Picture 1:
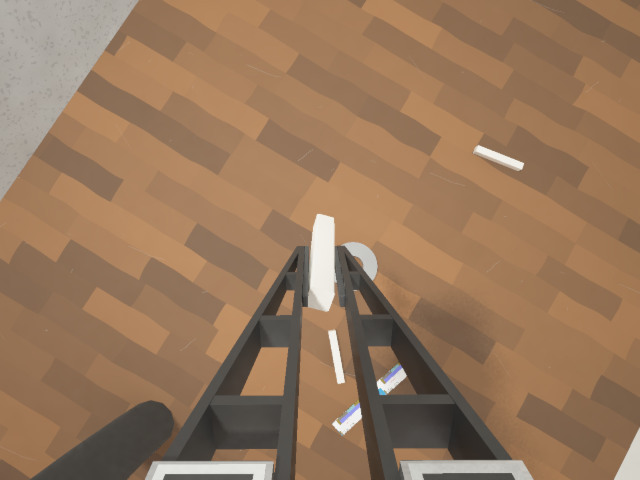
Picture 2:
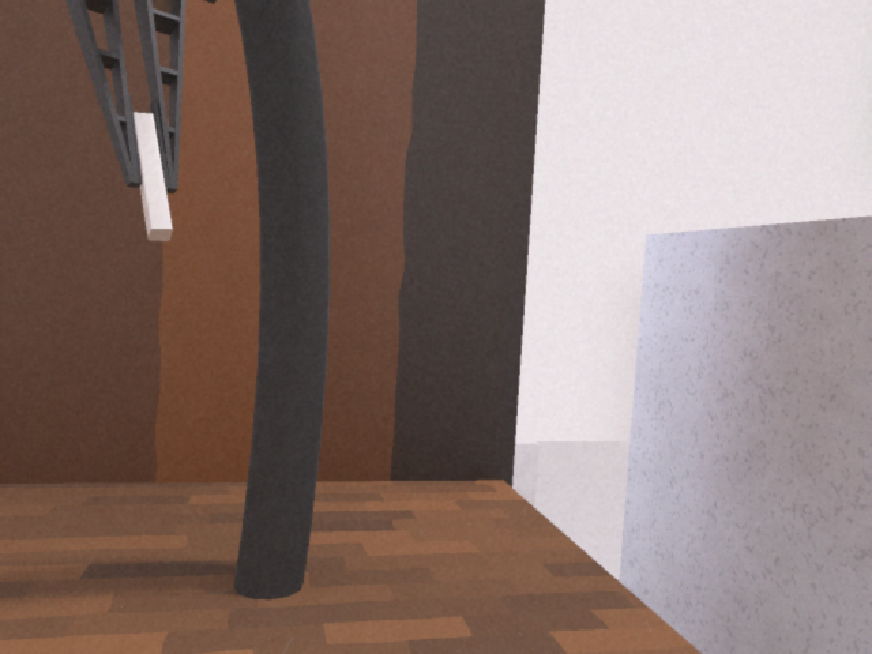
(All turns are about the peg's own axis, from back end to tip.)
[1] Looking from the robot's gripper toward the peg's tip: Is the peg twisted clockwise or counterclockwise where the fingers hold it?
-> Clockwise

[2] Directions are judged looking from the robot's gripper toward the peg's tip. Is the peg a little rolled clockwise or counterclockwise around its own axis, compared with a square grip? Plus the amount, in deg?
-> Clockwise, 16°
